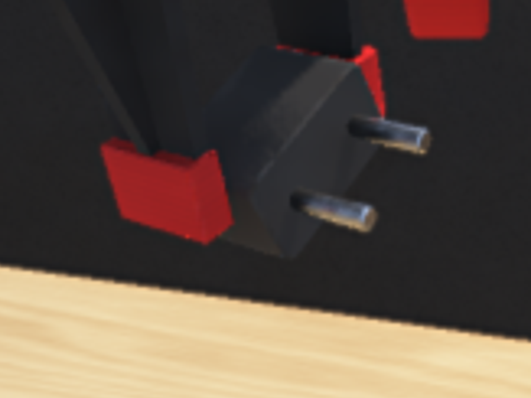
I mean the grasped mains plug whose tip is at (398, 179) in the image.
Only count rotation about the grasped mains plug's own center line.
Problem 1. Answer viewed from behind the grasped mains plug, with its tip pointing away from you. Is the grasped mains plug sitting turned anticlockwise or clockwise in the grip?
Clockwise
